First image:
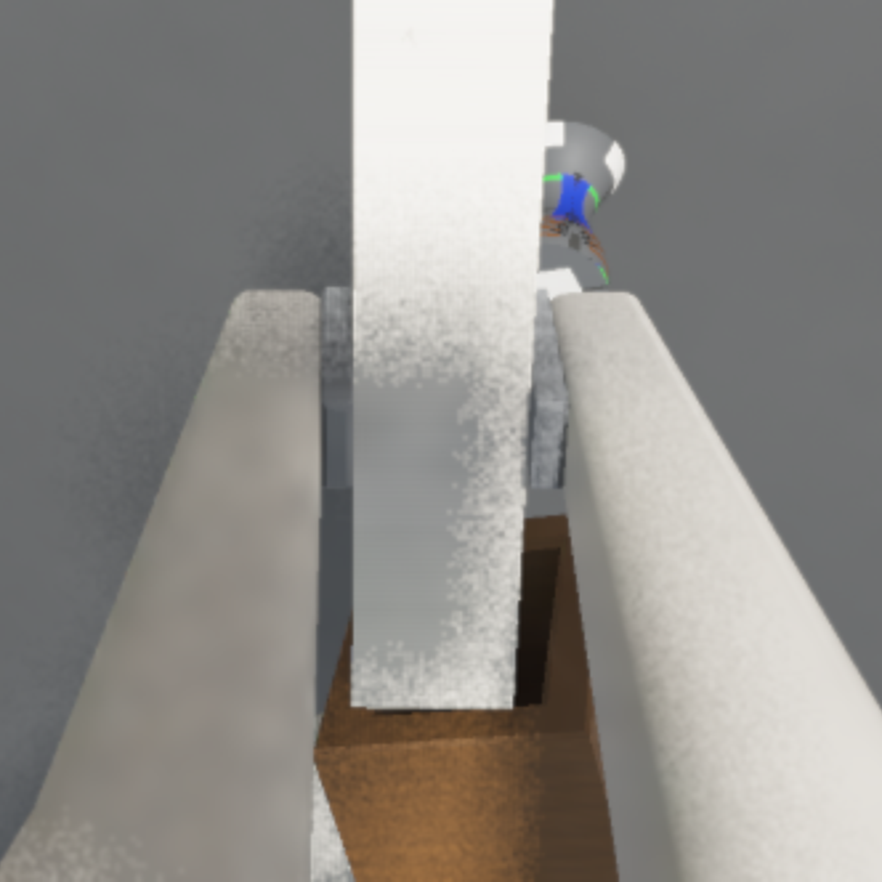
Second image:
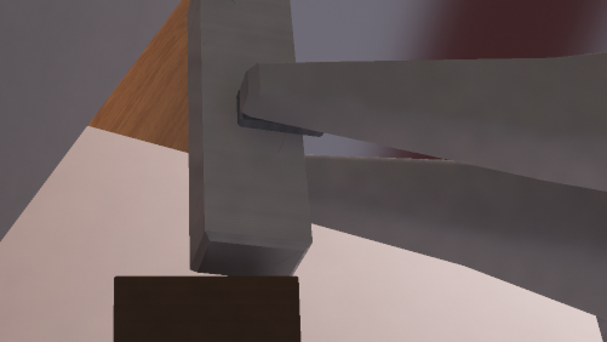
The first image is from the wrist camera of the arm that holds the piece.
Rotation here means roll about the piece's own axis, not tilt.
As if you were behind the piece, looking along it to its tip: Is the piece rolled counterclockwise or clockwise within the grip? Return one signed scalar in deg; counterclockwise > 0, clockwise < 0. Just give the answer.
0

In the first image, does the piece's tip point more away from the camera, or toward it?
away

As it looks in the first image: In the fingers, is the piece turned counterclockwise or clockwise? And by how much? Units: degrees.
0°
